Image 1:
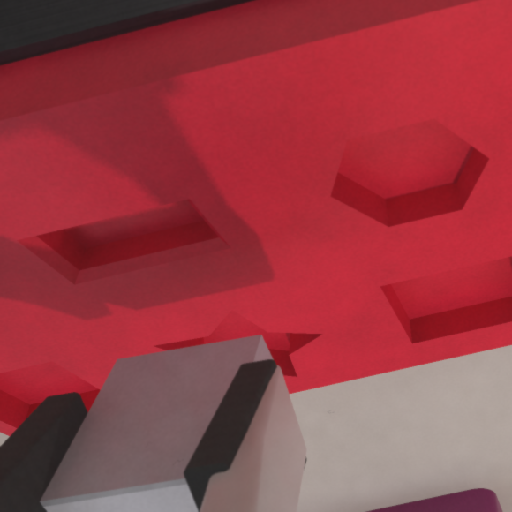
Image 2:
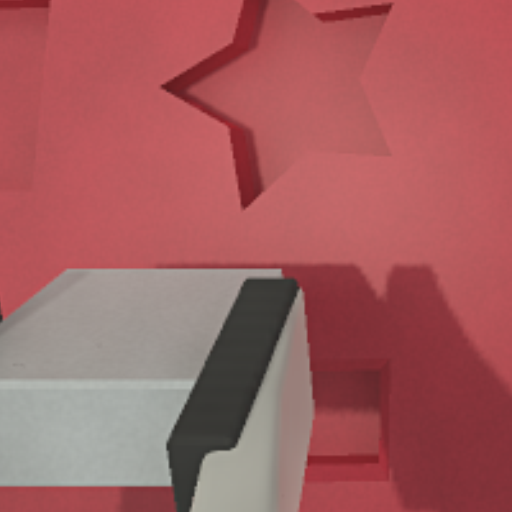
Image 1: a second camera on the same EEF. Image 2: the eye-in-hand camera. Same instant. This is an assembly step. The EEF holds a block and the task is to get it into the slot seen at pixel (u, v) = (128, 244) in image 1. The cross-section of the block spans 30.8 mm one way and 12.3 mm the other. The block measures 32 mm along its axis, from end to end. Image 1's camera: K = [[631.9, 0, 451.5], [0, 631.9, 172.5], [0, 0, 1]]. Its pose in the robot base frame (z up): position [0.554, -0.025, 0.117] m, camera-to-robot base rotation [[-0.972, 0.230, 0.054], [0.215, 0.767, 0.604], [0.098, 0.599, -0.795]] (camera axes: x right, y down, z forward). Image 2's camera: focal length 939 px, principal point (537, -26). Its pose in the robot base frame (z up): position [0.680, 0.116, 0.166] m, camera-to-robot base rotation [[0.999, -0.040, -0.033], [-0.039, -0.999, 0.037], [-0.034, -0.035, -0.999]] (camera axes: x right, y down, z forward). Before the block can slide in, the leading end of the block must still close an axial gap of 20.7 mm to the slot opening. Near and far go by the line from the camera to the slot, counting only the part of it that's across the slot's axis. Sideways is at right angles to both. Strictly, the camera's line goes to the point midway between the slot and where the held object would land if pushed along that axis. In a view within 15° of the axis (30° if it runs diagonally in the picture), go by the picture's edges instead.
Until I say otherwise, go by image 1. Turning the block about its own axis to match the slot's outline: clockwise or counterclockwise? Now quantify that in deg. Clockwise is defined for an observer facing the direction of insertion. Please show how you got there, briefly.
Across its leading end, its midline runs from (134, 376) to (269, 353)
Matched to the slot, that would run from (135, 378) to (268, 352)
So it's rolled about 2° clockwise
Final answer: Counterclockwise, 2 degrees
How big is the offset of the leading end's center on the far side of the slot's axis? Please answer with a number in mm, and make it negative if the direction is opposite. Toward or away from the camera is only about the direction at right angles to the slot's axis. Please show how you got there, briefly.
Image 1: leading end at (201, 365), slot at (128, 244)
Image 2: leading end at (177, 309), slot at (276, 421)
Let g be the gap along the axis, d the offset away from image 1's camera, and s the offset to the right in image 1
s ≈ 18.0 mm
In image 1 it looks 22.6 mm out along the axis: 0.82 g + 0.57 d - 0.04 s = 22.6
In image 2 it looks 4.1 mm out along the axis: 0.34 g - 0.86 d + 0.37 s = 4.1
Solving: g = 20.7 mm, d = 11.2 mm
Final answer: 11.2
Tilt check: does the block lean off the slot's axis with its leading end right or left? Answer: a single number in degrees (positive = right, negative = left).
12
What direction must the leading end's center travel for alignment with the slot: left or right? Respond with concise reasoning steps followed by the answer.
Leading end at (201, 365), slot at (128, 244)
Gap along the axis ≈ 20.7 mm
Pushed straight in, it lands at (212, 281)
Its miss has a component of 88.6 px right
Scale that way ≈ 4.92 px/mm
Offset = 88.6 / 4.92 = 18.0 mm
Final answer: Left
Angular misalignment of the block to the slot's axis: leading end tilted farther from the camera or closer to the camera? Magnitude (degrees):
Farther, 15 degrees
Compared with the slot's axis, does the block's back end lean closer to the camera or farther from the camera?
Closer
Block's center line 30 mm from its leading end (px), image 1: (148, 501)
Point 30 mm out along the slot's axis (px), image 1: (95, 381)
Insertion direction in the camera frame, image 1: [-0.14, -0.74, 0.65]
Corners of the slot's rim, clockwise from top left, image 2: (179, 377), (377, 371), (376, 467), (173, 471)
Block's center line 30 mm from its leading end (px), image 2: (75, 426)
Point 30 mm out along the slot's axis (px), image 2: (204, 472)
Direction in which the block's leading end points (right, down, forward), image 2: [0.00, -0.09, 1.00]
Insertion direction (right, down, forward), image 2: [0.04, 0.24, 0.97]
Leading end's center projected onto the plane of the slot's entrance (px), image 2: (229, 295)
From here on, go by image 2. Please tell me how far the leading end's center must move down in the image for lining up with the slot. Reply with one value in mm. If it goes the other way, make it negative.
21.2
